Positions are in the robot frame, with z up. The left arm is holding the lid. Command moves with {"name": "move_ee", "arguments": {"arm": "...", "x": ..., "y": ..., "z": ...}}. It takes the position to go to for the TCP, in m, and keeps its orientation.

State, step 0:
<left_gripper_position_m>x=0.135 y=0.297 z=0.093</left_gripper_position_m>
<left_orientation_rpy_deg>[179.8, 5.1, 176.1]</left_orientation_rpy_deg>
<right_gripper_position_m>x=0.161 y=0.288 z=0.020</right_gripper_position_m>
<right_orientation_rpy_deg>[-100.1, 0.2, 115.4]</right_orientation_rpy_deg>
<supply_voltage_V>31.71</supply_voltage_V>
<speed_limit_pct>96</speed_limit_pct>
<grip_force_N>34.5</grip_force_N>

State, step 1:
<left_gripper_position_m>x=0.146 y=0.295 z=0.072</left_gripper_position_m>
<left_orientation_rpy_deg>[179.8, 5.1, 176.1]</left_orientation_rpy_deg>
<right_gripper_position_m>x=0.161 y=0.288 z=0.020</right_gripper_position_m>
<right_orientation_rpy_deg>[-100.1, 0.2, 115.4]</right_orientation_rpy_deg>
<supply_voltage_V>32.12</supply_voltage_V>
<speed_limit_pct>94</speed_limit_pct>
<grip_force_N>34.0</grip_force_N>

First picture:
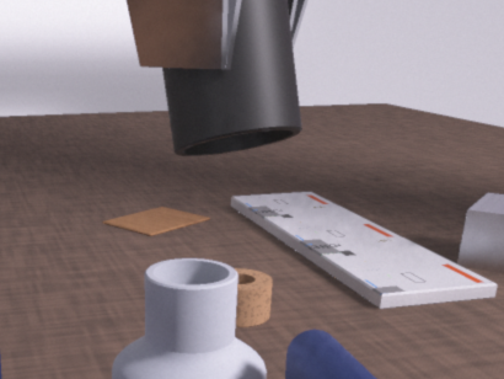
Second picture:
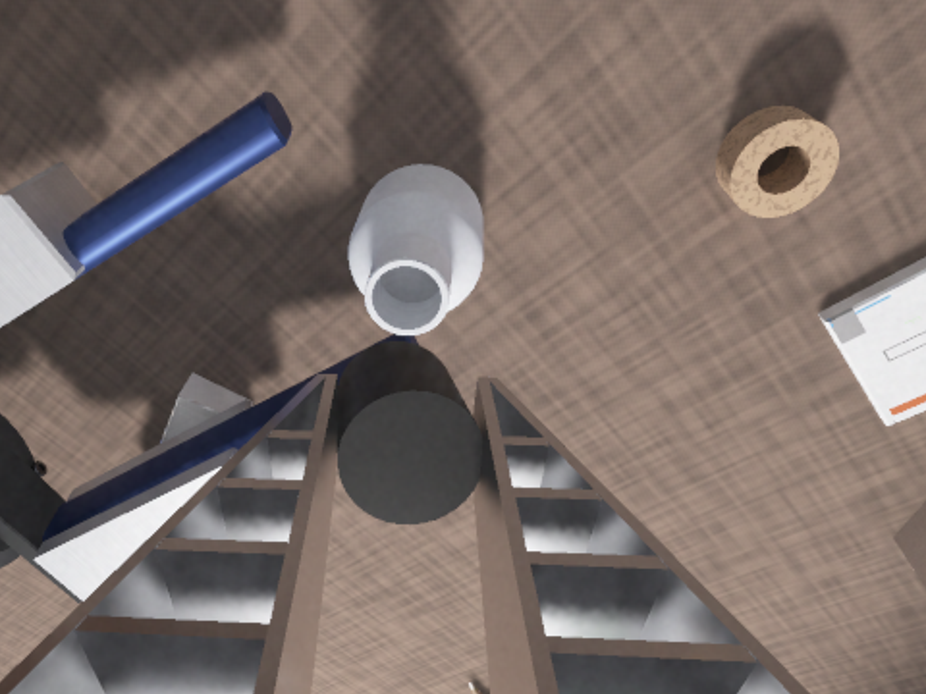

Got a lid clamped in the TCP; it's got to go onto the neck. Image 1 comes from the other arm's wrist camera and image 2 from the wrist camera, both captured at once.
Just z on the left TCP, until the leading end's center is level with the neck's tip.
{"name": "move_ee", "arguments": {"arm": "left", "x": 0.146, "y": 0.295, "z": 0.049}}
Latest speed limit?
94%
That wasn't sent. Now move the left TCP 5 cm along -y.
{"name": "move_ee", "arguments": {"arm": "left", "x": 0.146, "y": 0.245, "z": 0.072}}
